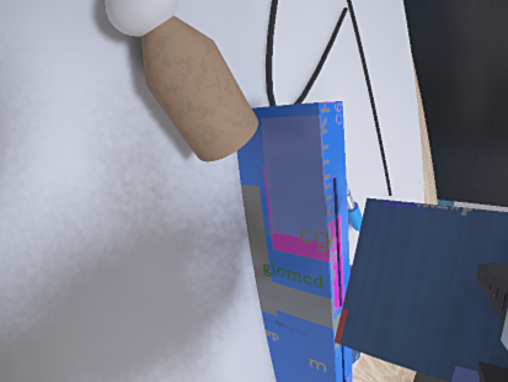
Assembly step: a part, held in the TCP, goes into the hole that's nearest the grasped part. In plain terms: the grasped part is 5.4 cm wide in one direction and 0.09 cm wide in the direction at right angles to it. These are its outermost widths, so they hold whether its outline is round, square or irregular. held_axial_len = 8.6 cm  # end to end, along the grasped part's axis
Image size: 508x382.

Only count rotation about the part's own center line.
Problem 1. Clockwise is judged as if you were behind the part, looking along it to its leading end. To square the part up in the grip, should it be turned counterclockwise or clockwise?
counterclockwise
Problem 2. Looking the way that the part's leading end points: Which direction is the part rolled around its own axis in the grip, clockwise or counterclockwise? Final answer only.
clockwise
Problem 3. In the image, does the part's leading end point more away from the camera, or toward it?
away
